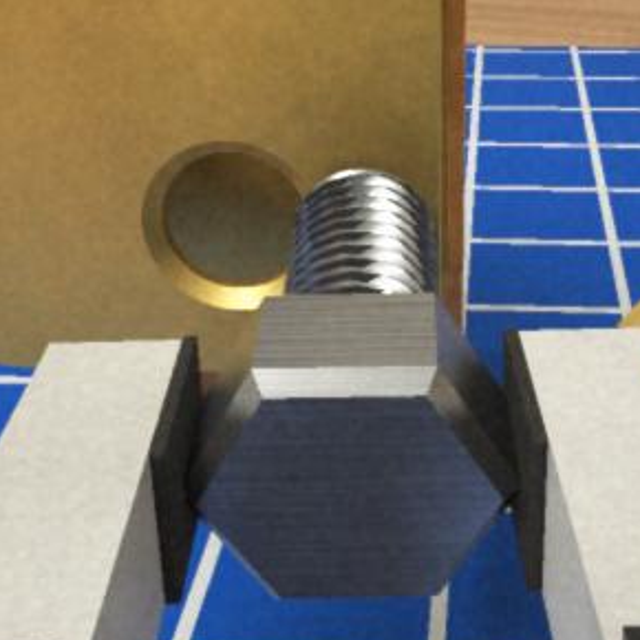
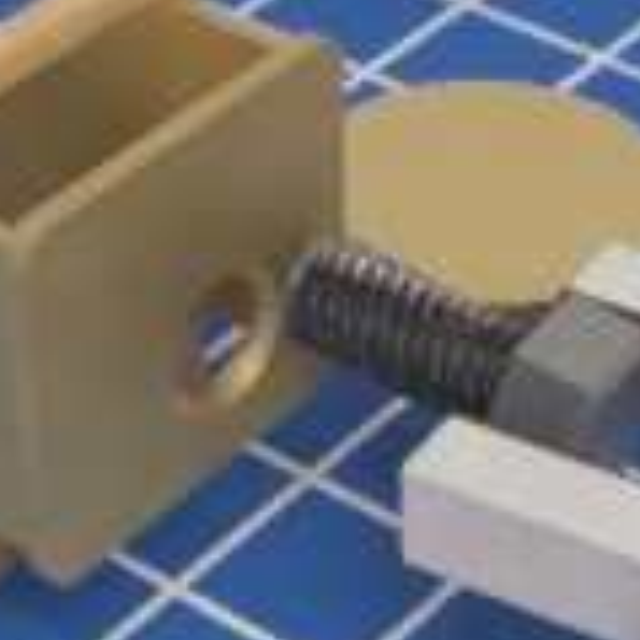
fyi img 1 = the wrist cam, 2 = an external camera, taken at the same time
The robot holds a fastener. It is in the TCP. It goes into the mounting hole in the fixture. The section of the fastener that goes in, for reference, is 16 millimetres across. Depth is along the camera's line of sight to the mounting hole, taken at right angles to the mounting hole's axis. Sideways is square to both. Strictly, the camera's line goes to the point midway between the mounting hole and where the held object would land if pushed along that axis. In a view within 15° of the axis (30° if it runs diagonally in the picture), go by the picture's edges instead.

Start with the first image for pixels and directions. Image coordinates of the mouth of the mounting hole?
(231, 227)
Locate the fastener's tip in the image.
(363, 226)
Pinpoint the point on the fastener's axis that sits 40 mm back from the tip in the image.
(352, 458)
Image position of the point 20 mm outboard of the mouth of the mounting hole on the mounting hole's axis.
(190, 305)
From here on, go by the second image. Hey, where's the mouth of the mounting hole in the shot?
(226, 343)
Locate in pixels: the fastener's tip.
(310, 282)
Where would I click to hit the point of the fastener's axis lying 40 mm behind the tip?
(574, 418)
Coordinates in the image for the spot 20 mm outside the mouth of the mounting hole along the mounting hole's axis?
(350, 406)
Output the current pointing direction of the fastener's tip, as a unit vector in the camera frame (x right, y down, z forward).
[-0.83, -0.43, 0.34]
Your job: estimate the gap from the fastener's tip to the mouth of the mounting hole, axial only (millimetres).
1.1 mm
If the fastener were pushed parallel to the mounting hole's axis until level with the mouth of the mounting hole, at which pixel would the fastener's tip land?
(303, 279)
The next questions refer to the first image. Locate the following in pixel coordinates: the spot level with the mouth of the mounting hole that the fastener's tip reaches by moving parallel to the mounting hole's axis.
(364, 222)
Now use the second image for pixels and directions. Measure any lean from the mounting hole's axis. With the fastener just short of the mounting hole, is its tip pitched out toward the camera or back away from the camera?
Out toward the camera
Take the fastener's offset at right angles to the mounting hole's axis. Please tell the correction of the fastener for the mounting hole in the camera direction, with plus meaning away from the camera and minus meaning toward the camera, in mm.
-10.2 mm
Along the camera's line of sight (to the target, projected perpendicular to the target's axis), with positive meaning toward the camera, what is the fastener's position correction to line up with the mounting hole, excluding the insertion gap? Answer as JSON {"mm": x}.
{"mm": 10.2}
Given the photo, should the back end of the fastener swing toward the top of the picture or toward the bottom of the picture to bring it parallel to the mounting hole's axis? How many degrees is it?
Up, 1 deg
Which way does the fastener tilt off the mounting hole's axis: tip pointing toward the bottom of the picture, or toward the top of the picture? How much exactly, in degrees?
Up, 1 deg
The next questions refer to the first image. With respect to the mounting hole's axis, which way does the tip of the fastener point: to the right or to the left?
Left
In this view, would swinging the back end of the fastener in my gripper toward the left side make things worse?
No
